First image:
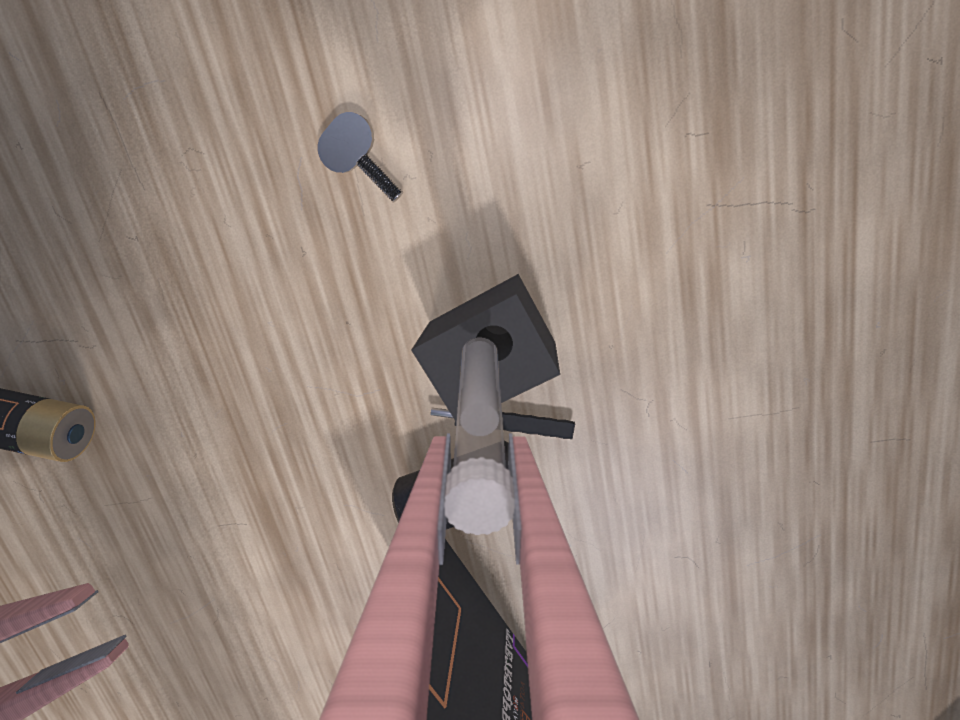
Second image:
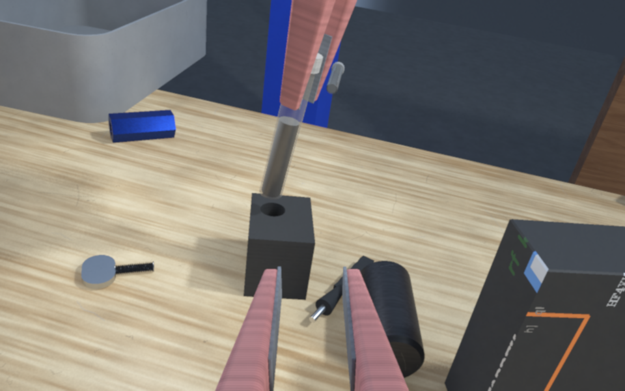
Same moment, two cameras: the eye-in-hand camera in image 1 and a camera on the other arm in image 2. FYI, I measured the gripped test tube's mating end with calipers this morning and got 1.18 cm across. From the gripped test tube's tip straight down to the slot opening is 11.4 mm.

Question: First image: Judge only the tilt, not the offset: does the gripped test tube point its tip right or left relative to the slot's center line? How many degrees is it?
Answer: 6° left

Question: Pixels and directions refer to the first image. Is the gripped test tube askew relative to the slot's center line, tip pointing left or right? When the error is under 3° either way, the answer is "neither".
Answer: left

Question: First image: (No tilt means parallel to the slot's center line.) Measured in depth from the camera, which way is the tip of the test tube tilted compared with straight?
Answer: Toward the camera

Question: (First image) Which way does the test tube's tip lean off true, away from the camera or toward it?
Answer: Toward
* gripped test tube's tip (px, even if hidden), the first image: (479, 352)
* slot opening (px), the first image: (493, 343)
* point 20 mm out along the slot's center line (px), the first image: (489, 363)
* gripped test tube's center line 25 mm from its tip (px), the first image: (479, 389)
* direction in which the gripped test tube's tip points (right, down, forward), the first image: [0.00, -0.43, 0.90]
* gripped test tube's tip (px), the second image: (270, 194)
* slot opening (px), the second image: (272, 209)
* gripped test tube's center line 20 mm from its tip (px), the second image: (279, 159)
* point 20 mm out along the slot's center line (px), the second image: (276, 176)
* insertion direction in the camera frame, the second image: [-0.13, 0.85, 0.52]
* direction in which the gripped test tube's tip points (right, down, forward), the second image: [-0.26, 0.84, 0.48]
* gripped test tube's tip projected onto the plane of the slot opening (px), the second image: (268, 212)
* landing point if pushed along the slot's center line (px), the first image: (482, 342)
